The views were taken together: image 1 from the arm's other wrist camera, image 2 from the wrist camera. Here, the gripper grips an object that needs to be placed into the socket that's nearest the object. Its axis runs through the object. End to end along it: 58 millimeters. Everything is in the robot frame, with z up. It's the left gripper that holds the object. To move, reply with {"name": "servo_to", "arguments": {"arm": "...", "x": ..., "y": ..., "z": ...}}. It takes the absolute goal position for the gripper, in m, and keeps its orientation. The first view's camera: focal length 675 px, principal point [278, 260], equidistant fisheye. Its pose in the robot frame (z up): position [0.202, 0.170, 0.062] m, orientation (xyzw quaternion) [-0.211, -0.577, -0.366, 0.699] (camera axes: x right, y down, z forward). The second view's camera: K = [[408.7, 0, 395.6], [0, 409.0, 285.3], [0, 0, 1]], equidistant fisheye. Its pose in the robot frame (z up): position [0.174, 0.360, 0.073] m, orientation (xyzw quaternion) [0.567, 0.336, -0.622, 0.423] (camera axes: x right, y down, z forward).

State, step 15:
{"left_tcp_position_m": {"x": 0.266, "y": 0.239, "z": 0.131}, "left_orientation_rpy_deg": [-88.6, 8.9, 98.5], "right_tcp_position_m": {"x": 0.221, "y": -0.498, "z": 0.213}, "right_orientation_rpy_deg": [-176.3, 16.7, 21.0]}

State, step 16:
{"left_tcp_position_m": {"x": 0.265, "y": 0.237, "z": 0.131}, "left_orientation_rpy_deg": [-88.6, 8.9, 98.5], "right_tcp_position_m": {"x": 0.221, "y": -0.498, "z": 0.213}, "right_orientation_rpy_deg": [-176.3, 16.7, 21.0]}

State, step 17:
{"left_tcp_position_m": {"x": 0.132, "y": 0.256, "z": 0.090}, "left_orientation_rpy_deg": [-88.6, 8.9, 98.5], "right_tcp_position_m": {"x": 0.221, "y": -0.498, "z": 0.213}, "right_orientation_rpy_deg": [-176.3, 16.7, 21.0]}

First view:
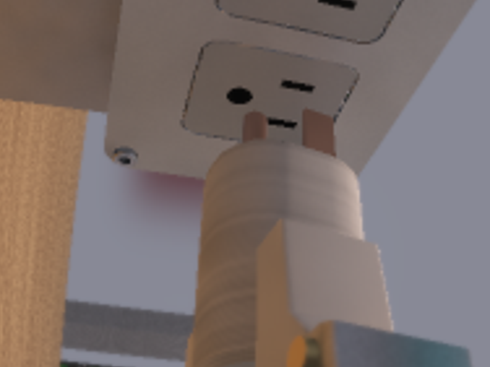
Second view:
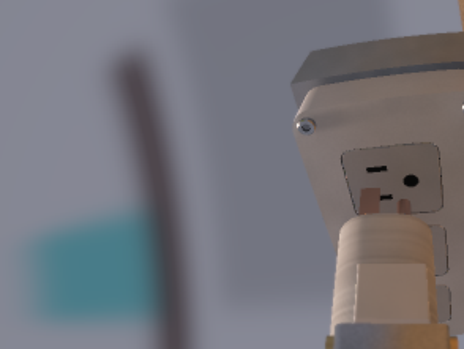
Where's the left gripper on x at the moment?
0.132
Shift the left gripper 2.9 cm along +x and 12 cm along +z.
{"name": "servo_to", "arguments": {"arm": "left", "x": 0.161, "y": 0.256, "z": 0.210}}
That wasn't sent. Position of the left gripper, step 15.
{"x": 0.266, "y": 0.239, "z": 0.131}
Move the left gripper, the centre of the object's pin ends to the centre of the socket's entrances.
{"name": "servo_to", "arguments": {"arm": "left", "x": 0.124, "y": 0.256, "z": 0.087}}
